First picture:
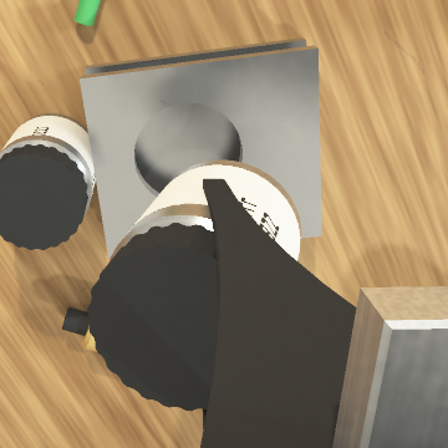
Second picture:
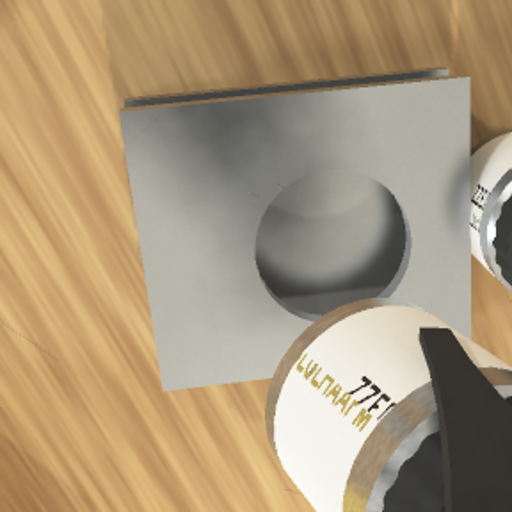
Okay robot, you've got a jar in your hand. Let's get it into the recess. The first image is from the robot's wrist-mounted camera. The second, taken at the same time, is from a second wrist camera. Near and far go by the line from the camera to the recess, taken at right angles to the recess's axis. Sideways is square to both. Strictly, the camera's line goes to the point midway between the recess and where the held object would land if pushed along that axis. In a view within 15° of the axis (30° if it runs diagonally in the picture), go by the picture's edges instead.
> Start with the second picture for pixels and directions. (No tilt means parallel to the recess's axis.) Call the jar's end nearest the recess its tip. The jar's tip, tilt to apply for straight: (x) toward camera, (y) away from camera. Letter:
y
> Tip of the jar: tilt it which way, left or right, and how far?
15° to the right
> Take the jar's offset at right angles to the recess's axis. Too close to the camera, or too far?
Too far.
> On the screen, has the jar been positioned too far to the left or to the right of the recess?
It has been positioned too far to the left.
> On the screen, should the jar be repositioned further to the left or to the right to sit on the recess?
It should be repositioned further to the right.
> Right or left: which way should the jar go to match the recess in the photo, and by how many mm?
Right, 9 mm
